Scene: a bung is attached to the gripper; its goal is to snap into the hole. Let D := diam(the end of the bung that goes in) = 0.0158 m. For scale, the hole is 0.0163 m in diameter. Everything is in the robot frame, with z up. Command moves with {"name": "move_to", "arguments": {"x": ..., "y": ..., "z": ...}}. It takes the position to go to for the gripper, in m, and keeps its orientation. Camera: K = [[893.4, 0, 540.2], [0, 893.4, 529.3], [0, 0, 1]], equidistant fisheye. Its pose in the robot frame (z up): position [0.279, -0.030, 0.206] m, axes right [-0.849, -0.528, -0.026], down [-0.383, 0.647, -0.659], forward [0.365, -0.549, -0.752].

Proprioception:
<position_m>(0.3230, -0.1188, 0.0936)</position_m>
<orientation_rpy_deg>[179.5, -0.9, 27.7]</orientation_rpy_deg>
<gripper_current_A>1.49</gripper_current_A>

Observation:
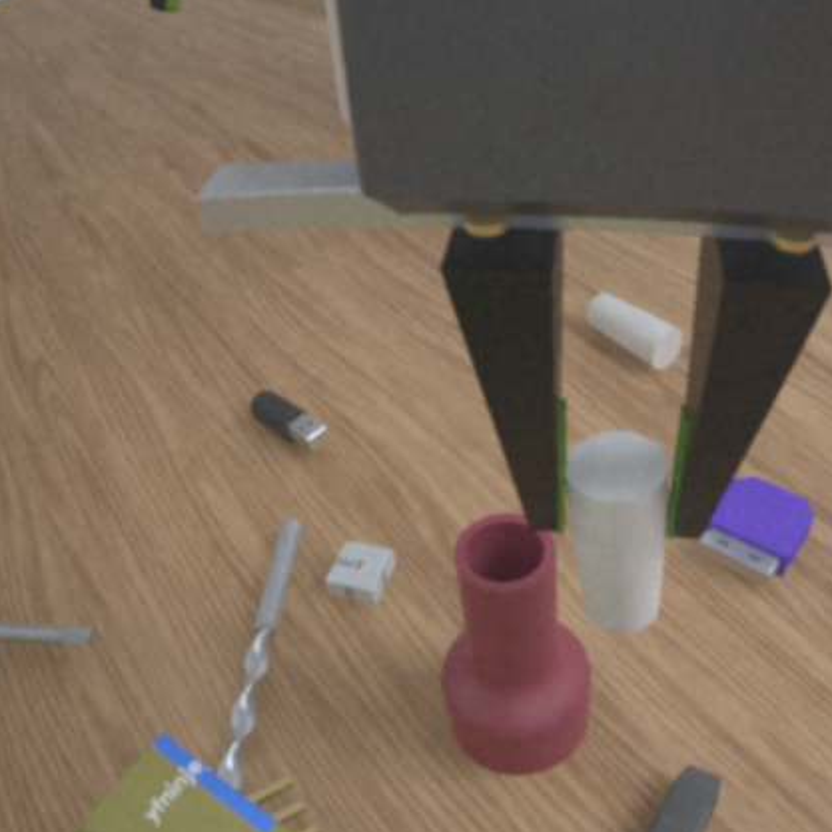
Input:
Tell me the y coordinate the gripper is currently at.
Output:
-0.1188
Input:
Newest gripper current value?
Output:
1.49 A
